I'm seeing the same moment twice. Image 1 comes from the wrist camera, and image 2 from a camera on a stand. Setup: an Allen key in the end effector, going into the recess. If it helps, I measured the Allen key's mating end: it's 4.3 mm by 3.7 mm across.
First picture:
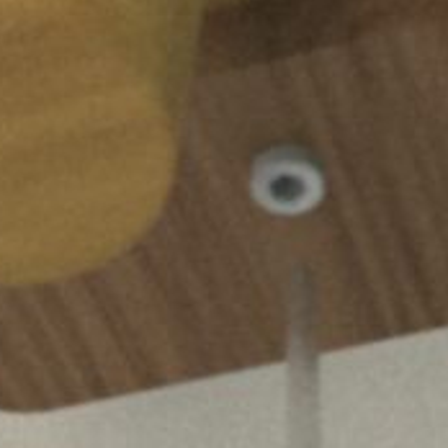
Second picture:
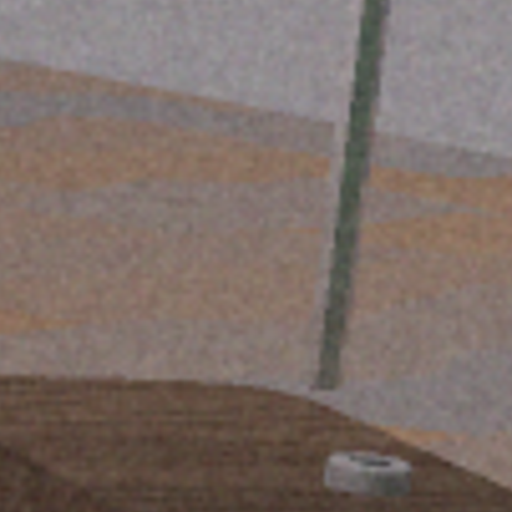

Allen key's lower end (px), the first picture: [301, 274]
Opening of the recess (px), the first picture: [287, 189]
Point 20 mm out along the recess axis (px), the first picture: [286, 321]
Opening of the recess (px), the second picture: [370, 460]
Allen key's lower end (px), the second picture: [323, 387]
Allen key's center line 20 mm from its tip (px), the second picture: [345, 202]
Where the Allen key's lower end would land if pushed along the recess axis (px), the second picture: [314, 459]
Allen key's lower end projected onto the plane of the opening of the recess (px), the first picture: [301, 225]

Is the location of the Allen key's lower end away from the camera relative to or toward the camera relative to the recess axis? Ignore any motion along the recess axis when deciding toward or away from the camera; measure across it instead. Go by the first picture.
Away

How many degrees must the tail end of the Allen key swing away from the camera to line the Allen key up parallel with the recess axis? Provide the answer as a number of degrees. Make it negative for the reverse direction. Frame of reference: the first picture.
0.4

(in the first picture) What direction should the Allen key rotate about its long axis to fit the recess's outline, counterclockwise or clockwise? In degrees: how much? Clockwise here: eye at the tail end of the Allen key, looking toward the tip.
17.4° counterclockwise

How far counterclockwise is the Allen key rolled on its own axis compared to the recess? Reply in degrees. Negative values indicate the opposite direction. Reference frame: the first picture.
-17.4
